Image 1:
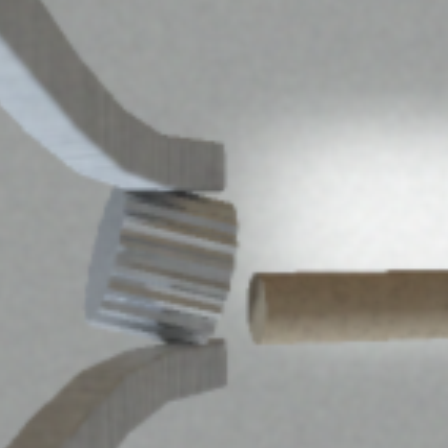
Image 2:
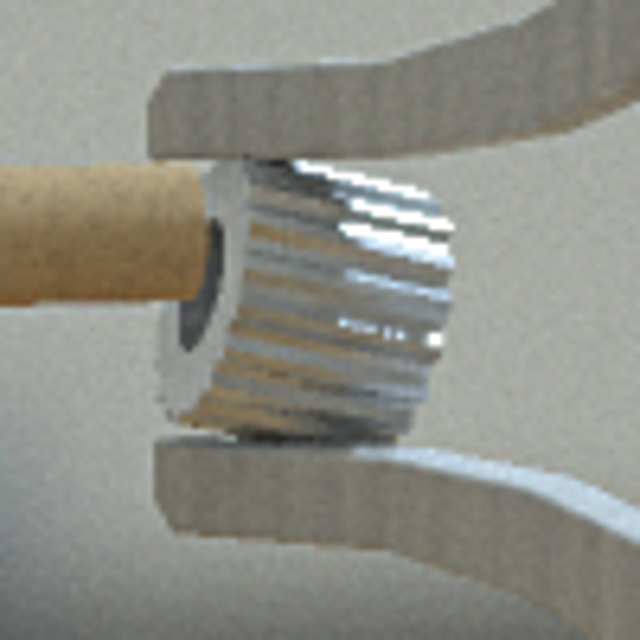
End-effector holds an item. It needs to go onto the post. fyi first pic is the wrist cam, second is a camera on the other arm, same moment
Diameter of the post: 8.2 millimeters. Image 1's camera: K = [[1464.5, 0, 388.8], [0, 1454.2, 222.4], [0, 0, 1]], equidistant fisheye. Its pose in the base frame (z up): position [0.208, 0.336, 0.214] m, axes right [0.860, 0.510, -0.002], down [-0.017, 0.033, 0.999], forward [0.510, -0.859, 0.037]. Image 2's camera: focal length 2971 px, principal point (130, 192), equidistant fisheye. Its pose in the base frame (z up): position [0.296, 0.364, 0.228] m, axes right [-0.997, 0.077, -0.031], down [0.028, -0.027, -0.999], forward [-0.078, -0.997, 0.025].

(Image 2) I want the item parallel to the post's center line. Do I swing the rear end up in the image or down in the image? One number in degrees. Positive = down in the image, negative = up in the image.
-13.5
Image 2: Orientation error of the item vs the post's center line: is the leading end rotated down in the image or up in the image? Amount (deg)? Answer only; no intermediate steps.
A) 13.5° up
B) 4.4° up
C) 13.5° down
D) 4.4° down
A
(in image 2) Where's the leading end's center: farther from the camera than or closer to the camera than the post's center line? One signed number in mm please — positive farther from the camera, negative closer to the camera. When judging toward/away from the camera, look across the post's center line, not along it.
7.9
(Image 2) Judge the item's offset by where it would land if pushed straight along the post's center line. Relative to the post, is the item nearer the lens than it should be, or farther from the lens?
Farther
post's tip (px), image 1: (256, 308)
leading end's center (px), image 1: (213, 275)
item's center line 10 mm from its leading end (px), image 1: (131, 256)
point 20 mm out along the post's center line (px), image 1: (79, 312)
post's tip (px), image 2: (187, 232)
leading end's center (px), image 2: (201, 285)
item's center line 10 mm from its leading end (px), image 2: (349, 318)
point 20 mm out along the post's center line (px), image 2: (500, 225)
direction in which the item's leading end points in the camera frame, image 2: [-0.94, -0.22, -0.25]
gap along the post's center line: 3.0 mm
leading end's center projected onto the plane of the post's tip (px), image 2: (154, 286)
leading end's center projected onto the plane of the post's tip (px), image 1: (239, 275)
